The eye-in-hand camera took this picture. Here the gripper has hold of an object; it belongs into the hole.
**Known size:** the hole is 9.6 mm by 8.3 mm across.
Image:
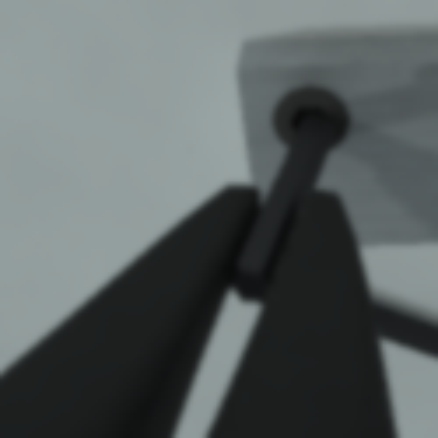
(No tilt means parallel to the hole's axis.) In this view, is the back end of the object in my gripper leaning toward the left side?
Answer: Yes
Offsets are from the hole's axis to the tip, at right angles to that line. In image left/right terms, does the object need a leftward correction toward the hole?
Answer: Yes
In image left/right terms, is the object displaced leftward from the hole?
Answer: No
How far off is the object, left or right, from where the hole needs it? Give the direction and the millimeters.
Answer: 1.8 mm right
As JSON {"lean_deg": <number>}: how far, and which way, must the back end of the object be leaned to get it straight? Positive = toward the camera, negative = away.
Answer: {"lean_deg": -3}
